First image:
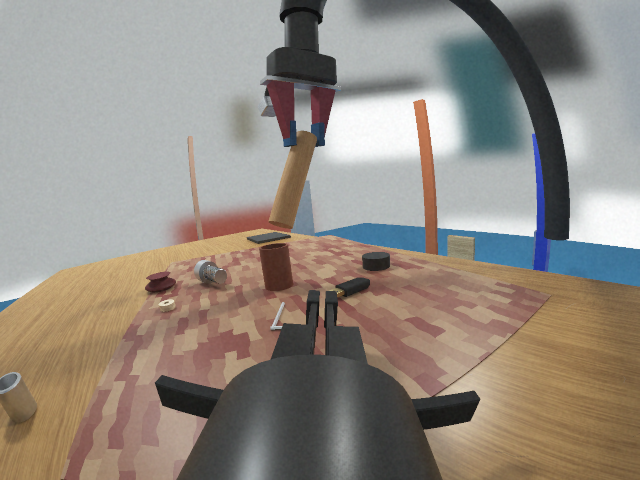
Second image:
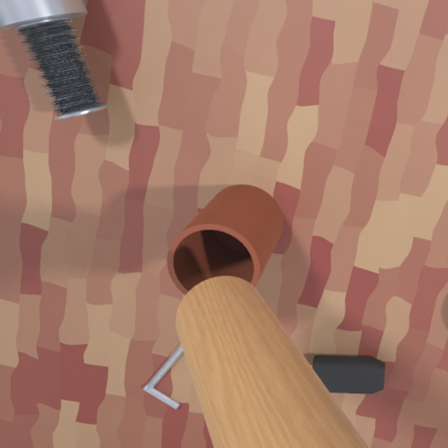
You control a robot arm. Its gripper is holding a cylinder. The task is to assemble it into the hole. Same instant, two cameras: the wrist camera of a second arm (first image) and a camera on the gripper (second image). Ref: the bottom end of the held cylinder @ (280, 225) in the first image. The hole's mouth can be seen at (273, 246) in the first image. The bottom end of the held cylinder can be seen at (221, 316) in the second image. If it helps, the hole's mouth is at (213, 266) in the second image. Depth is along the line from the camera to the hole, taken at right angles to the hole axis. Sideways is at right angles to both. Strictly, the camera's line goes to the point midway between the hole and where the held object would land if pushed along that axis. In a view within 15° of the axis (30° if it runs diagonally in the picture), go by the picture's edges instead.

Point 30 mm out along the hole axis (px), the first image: (270, 220)
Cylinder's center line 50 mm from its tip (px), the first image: (291, 184)
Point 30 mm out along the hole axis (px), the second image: (185, 306)
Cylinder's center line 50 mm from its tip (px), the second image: (259, 391)
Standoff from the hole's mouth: 24 mm
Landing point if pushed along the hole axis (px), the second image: (239, 284)
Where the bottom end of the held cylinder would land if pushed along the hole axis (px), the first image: (283, 245)
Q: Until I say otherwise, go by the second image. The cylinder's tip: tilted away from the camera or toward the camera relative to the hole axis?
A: Away
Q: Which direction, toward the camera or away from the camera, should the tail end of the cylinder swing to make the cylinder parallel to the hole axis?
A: Away
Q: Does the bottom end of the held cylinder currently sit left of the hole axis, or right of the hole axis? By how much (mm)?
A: Right, 11 mm
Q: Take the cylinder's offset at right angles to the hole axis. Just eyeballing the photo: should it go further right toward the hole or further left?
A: It should go further left.
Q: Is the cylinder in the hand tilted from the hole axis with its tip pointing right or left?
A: Left
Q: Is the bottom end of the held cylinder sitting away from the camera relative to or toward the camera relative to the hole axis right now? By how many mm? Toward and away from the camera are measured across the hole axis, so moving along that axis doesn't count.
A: Away, 1 mm
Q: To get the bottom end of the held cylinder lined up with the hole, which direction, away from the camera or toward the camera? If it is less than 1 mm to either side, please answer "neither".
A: Toward
